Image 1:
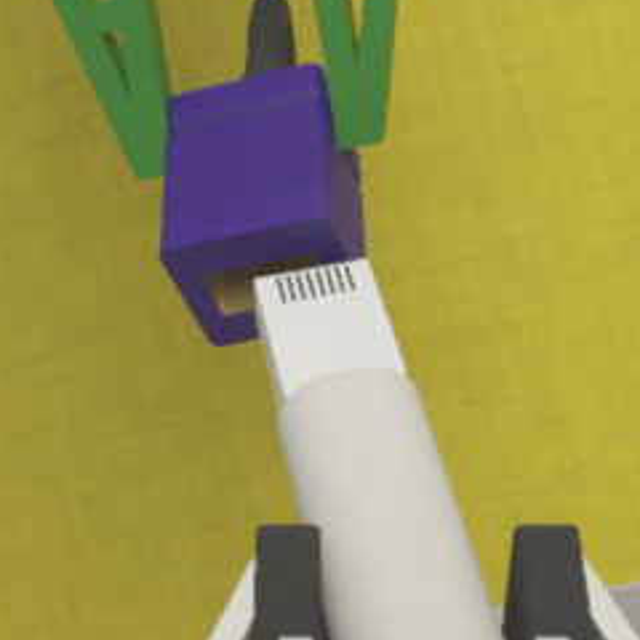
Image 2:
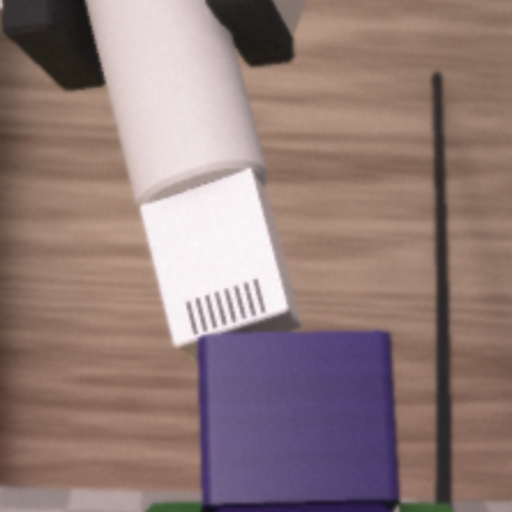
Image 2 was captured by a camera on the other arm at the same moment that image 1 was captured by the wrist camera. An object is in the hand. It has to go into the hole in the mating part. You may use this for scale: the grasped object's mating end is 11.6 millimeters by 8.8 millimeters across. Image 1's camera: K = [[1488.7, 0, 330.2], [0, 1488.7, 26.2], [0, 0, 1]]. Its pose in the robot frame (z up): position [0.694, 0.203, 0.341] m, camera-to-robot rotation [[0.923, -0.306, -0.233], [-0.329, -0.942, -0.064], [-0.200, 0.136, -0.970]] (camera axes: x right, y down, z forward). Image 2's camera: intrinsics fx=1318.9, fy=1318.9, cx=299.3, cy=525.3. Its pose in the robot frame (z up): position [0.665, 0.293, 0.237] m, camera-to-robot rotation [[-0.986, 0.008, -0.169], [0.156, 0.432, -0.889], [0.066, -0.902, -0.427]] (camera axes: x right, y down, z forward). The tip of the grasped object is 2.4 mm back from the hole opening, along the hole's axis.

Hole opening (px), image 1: (267, 284)
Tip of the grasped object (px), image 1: (311, 289)
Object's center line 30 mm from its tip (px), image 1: (387, 544)
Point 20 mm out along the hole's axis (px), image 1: (268, 455)
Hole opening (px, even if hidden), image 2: (290, 362)
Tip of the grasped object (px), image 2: (240, 337)
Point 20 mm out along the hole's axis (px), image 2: (282, 174)
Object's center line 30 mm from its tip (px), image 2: (169, 62)
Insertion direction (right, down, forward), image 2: [0.04, 0.98, -0.19]
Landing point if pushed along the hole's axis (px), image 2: (241, 360)
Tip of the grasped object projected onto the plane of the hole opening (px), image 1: (310, 270)

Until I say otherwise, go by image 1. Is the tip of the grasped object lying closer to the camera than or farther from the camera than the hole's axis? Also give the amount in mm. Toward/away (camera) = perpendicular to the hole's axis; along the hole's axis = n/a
Closer, 2 mm

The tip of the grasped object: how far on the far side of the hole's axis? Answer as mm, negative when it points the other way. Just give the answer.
-2

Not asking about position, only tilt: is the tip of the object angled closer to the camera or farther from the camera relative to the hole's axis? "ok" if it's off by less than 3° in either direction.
Farther

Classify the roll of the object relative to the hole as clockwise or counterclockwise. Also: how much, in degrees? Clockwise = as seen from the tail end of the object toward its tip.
Clockwise, 17°

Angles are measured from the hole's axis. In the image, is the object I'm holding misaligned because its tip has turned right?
No

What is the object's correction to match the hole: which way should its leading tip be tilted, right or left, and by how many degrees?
Right, 11 degrees

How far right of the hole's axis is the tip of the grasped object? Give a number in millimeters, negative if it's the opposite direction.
4

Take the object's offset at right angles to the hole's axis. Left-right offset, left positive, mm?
-4 mm
